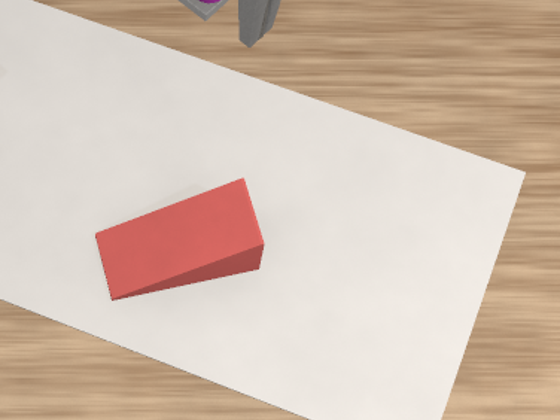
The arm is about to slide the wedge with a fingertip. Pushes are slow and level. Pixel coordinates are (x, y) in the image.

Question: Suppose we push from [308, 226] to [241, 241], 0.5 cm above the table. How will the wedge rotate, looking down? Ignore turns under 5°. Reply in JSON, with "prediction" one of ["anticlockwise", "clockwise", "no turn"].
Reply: {"prediction": "no turn"}
